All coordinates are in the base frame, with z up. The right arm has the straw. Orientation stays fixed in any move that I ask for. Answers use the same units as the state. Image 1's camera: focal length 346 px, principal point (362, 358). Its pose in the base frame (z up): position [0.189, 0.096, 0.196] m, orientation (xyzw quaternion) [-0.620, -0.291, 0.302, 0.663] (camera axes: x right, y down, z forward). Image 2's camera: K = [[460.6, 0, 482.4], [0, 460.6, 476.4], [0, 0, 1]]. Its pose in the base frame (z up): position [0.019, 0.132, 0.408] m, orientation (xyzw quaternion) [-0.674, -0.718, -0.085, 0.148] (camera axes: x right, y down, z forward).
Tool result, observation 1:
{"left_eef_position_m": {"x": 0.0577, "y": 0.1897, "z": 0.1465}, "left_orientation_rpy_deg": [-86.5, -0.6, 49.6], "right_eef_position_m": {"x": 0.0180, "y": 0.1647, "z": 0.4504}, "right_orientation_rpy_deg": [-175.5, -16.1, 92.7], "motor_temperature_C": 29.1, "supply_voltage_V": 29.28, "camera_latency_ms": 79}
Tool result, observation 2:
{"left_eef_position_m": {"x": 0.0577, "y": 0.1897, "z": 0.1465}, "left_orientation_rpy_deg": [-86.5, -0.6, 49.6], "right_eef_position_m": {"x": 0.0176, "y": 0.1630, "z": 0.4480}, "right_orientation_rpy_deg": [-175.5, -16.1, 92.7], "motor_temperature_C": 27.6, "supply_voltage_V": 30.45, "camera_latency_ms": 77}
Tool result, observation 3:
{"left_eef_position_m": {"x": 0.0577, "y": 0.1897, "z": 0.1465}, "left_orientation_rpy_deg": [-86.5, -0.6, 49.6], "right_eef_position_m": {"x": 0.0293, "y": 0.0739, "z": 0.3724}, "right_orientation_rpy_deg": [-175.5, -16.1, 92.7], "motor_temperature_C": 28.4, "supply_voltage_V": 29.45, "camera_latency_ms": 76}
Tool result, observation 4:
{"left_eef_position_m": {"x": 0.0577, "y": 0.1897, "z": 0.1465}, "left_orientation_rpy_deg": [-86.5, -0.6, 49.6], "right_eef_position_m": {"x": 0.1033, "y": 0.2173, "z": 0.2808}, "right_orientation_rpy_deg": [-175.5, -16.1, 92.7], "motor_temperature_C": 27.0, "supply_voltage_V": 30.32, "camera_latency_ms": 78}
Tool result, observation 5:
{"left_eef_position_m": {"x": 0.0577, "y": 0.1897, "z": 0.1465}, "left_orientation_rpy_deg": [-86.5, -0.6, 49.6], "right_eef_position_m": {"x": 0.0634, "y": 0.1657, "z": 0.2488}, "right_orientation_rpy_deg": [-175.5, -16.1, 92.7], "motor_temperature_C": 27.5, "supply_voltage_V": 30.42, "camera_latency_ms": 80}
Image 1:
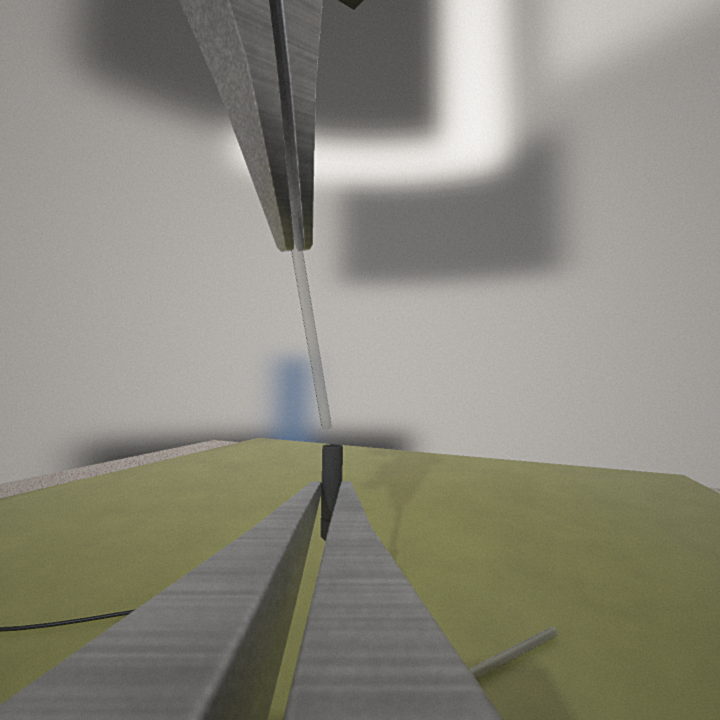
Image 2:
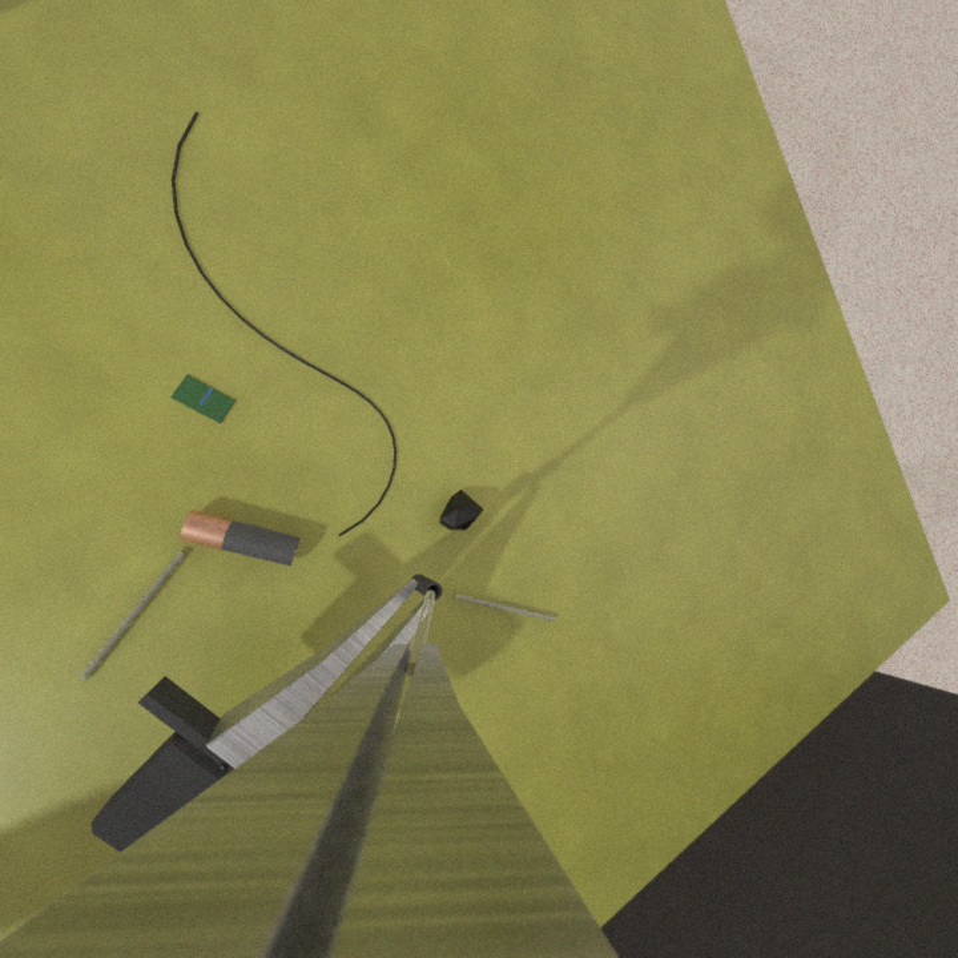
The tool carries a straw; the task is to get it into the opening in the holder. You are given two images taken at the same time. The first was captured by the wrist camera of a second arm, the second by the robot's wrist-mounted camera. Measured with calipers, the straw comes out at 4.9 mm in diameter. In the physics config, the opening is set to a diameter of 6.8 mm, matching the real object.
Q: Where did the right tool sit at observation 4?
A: {"x": 0.1033, "y": 0.2173, "z": 0.2808}
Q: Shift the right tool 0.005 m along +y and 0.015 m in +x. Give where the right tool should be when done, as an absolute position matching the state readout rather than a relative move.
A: {"x": 0.0784, "y": 0.1707, "z": 0.2488}
